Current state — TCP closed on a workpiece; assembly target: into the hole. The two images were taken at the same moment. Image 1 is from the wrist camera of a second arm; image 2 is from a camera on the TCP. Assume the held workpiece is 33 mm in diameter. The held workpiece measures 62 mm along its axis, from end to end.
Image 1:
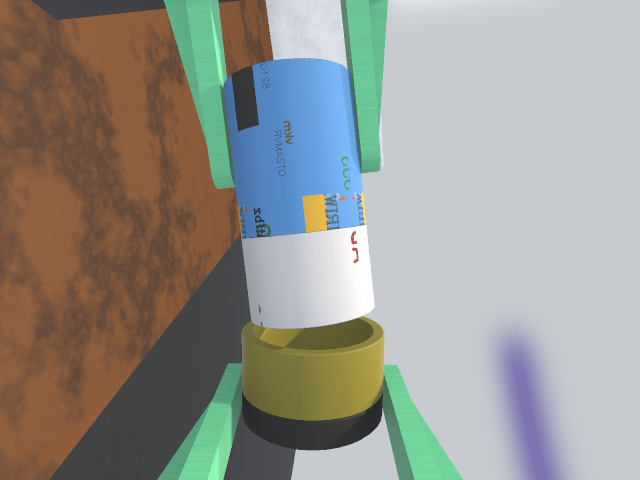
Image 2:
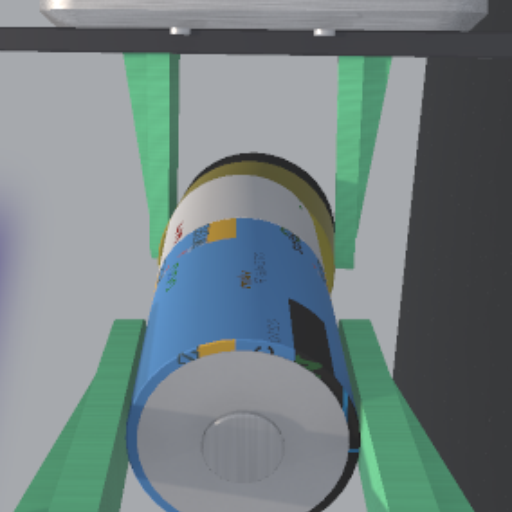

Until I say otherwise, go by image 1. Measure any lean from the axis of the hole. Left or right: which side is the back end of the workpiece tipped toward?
Left
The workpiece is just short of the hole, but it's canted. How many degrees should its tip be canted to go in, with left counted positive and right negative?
+7.0°
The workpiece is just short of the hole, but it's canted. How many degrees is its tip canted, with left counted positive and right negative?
-7.0°
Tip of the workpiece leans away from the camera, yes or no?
No
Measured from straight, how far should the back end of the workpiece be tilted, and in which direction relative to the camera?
3.0°, toward the camera
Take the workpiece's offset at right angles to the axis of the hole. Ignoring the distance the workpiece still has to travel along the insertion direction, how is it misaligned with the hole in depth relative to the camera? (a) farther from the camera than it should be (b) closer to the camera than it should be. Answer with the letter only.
b
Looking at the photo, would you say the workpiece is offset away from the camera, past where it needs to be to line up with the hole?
No
